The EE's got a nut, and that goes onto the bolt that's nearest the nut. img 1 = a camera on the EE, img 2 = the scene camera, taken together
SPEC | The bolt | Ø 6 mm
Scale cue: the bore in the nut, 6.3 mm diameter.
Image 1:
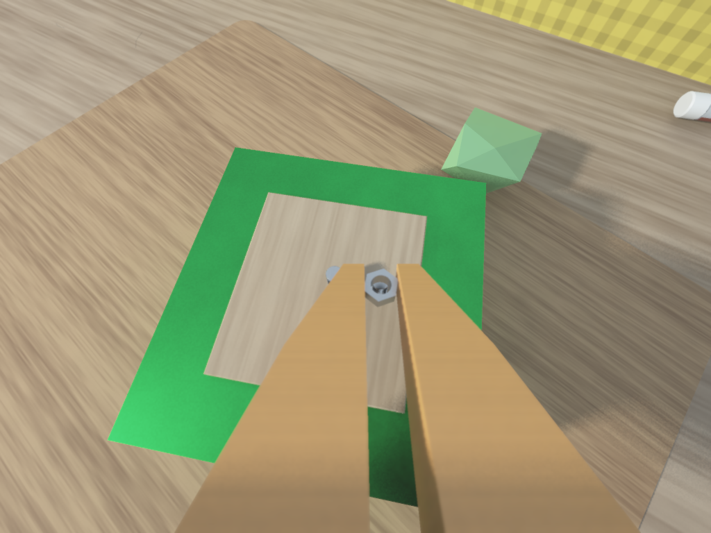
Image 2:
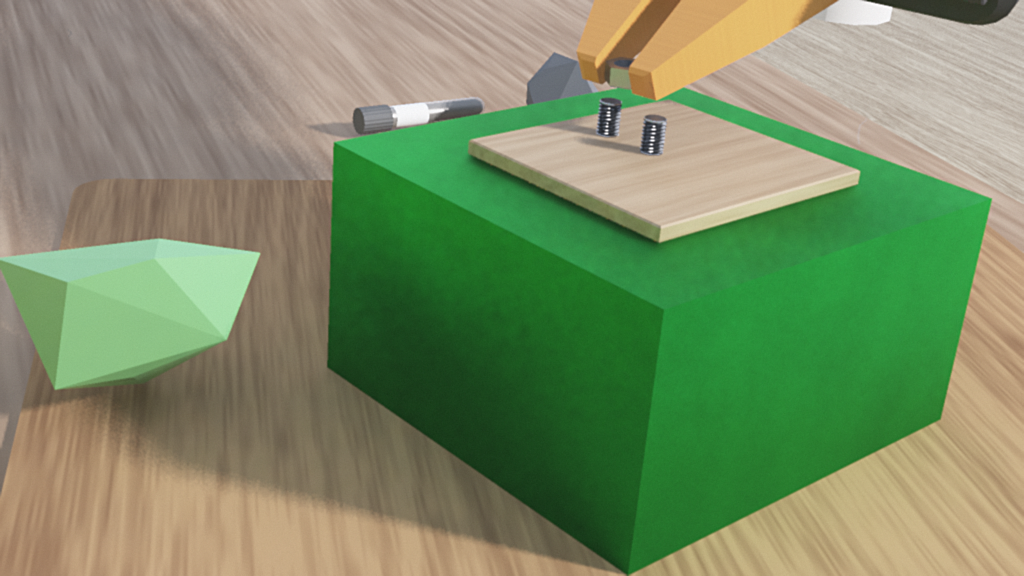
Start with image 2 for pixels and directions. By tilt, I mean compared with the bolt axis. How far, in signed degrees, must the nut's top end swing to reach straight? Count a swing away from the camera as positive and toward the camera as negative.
+3°
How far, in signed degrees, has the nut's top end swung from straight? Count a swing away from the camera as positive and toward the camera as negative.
-3°
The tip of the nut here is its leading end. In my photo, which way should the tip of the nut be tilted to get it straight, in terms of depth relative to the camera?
Toward the camera
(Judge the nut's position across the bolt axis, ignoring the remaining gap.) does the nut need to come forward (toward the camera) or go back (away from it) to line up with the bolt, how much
forward, 4.0 mm
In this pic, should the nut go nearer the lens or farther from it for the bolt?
Nearer
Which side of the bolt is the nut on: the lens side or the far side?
the far side
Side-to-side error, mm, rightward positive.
3.0 mm
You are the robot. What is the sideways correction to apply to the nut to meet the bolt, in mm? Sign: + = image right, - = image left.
-3.0 mm
